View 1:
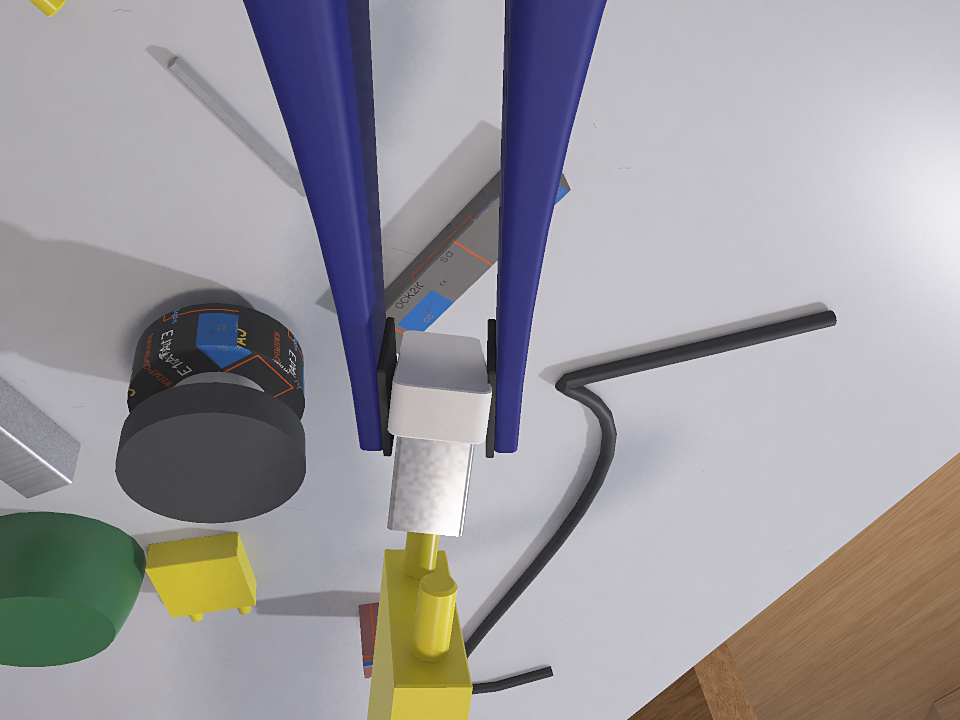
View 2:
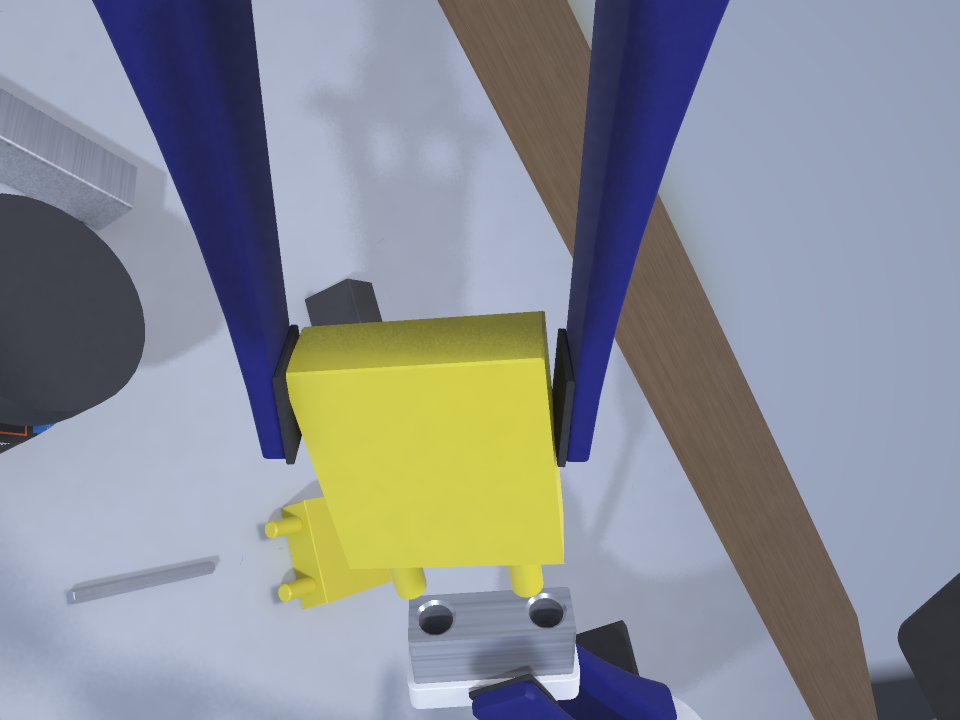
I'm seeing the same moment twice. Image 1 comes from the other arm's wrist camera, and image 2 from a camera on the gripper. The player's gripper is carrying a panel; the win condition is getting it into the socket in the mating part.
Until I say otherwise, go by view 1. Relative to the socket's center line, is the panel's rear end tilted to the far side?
yes

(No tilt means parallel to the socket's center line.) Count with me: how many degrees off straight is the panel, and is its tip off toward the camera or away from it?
5 degrees, toward the camera.

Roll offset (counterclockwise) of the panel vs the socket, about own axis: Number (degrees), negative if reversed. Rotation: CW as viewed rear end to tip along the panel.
-7

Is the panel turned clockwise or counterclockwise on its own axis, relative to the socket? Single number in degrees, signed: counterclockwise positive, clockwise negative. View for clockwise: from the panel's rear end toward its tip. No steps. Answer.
-7

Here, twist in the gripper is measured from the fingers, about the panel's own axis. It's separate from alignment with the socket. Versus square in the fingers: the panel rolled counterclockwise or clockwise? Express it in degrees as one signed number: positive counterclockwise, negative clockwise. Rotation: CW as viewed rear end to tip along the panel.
-4

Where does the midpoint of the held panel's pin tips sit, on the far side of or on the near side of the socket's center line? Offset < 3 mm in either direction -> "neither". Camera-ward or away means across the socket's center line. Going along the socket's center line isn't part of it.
far side

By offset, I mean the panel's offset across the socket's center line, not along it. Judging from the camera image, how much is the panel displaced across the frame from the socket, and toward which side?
2.1 mm toward the right
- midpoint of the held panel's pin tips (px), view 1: (431, 542)
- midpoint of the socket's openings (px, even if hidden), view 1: (427, 487)
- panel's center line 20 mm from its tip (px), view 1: (420, 630)
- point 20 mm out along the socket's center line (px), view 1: (415, 587)
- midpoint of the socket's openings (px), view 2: (490, 613)
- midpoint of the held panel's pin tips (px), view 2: (468, 586)
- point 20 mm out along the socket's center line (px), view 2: (488, 554)
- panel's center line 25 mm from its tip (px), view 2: (451, 504)
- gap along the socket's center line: 12.9 mm
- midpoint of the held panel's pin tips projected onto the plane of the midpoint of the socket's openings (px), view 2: (471, 624)
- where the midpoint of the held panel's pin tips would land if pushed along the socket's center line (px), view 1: (439, 478)

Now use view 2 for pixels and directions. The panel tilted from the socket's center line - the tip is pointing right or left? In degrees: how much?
5 degrees right

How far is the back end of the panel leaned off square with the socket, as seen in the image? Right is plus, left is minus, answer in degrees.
-5°

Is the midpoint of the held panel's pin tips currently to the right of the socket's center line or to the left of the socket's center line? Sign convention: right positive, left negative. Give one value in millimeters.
-4.4

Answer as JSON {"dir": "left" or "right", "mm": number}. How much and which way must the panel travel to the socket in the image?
{"dir": "right", "mm": 4.4}
